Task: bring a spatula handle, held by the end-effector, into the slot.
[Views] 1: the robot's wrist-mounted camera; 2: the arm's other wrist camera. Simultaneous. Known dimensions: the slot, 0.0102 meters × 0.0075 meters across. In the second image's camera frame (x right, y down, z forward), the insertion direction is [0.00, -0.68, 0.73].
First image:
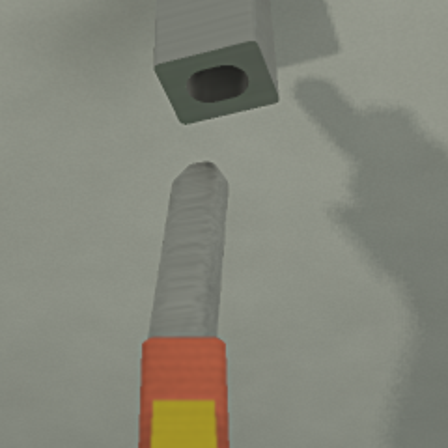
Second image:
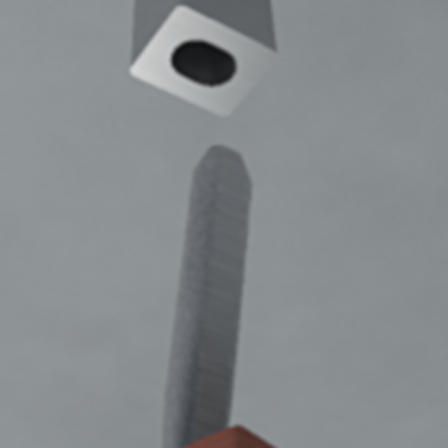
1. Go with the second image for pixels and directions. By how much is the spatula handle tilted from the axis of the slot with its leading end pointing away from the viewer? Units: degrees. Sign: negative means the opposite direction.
-11

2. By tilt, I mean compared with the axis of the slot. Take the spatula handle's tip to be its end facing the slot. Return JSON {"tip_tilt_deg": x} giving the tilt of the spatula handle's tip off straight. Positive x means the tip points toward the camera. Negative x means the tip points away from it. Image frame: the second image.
{"tip_tilt_deg": 11}

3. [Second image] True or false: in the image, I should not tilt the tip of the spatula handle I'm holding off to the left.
False

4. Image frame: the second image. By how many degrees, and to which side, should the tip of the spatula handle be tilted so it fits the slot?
7° to the left

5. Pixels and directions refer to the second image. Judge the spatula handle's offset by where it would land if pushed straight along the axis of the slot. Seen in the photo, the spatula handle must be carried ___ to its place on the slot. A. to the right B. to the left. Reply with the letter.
B

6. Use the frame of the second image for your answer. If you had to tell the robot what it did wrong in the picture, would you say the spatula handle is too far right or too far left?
I'd say it's too far right.

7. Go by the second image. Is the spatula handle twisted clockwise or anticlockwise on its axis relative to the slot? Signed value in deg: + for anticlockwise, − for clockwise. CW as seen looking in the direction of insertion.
-4

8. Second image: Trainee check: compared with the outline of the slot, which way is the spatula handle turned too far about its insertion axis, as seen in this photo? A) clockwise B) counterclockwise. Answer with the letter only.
A

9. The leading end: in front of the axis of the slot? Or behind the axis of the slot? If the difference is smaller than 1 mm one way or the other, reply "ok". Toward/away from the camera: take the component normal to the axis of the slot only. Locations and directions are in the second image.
Behind

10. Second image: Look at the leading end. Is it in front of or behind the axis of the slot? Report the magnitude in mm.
2 mm behind
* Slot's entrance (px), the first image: (217, 84)
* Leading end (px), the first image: (201, 171)
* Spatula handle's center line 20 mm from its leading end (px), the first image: (191, 261)
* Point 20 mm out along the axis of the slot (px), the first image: (220, 178)
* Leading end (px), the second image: (224, 154)
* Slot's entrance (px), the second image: (203, 63)
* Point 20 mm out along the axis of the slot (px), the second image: (206, 158)
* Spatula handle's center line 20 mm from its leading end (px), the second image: (210, 286)
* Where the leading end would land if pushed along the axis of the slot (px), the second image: (220, 71)
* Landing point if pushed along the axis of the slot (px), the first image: (200, 88)
